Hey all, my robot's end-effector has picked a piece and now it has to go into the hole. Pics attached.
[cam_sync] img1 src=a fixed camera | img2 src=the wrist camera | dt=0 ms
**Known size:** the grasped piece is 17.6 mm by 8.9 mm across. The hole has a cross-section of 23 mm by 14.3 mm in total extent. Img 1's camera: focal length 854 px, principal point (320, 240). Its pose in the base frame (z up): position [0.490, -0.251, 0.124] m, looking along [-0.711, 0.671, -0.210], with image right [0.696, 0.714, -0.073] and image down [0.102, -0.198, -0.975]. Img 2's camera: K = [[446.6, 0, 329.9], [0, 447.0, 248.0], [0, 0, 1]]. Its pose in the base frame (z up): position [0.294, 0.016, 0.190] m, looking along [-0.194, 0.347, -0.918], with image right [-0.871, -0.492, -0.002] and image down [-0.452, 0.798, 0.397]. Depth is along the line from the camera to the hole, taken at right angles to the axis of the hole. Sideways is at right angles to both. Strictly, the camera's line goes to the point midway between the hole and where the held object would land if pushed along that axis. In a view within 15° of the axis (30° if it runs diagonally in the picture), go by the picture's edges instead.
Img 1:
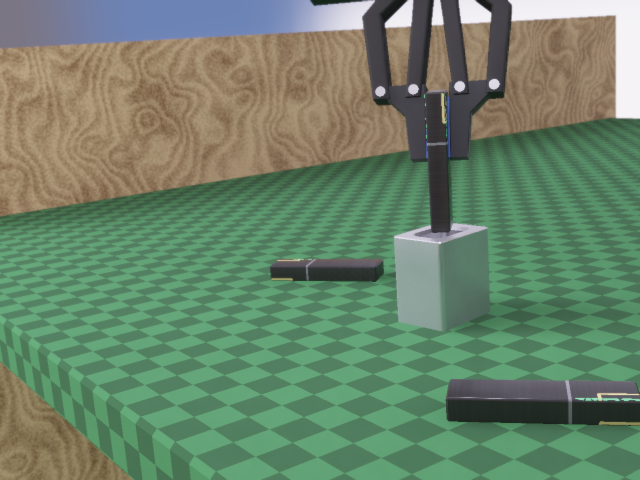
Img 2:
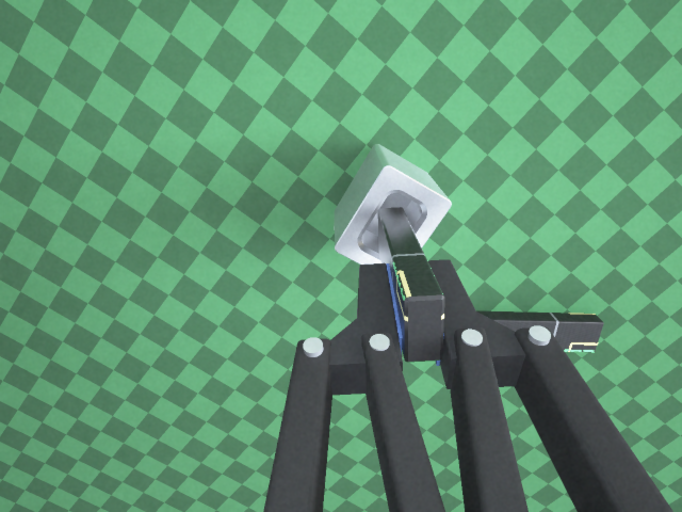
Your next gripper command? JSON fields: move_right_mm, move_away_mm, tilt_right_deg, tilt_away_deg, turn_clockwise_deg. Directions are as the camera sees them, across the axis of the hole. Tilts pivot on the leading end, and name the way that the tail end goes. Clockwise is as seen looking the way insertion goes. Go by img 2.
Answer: {"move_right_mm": 0.8, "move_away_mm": -0.6, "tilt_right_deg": 0, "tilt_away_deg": 0, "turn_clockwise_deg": 33}
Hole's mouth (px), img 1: (440, 231)
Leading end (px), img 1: (442, 228)
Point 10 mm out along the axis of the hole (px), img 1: (439, 210)
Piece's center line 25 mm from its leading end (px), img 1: (439, 175)
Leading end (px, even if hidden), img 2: (390, 230)
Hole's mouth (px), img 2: (391, 227)
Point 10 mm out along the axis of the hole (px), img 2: (395, 237)
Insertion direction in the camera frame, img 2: [0.00, -0.40, 0.92]
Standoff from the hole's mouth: 1.1 mm
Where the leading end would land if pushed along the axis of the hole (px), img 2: (390, 229)
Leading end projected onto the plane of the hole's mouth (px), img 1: (442, 231)

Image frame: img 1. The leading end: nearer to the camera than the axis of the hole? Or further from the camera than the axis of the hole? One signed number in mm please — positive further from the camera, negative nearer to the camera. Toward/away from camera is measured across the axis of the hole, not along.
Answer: 0.8
